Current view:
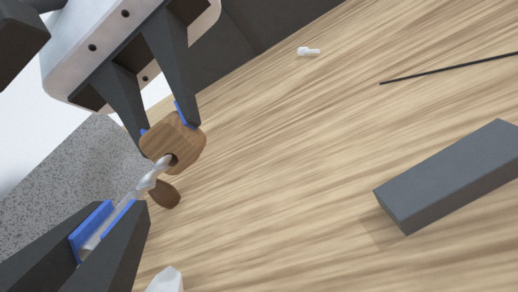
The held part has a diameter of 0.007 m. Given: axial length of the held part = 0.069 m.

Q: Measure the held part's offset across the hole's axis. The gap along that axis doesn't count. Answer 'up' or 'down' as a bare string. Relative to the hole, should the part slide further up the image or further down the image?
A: down
